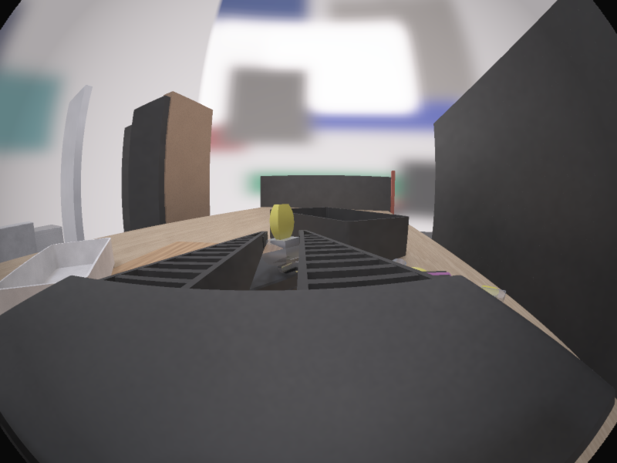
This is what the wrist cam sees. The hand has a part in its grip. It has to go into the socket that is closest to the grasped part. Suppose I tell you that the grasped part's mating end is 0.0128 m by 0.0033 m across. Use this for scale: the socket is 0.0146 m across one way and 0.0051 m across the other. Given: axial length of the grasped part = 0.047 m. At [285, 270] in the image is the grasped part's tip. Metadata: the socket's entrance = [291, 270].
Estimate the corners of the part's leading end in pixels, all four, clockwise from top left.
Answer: [280, 272], [287, 268], [290, 269], [282, 272]
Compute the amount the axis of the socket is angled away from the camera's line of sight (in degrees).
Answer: 70.5 degrees
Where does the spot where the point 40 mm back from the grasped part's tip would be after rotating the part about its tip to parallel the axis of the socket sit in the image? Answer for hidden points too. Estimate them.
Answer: [284, 214]
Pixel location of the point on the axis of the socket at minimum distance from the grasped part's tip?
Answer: [291, 267]
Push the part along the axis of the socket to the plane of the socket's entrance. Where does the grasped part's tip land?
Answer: [285, 273]
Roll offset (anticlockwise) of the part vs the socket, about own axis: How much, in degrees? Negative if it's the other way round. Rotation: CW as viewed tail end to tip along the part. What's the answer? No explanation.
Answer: 11.7
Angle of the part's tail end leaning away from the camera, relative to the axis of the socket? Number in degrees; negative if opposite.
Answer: 2.9
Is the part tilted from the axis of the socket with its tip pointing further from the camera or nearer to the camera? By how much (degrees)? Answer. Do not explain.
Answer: Nearer, 2.9 degrees
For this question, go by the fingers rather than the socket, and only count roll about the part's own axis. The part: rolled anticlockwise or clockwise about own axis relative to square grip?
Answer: Clockwise
